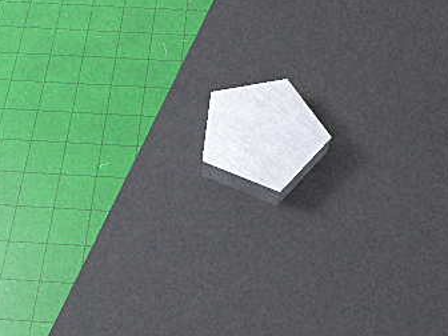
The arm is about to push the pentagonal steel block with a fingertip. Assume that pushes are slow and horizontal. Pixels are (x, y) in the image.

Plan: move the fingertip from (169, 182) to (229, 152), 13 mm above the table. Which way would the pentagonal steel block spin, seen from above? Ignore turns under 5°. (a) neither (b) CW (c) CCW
a
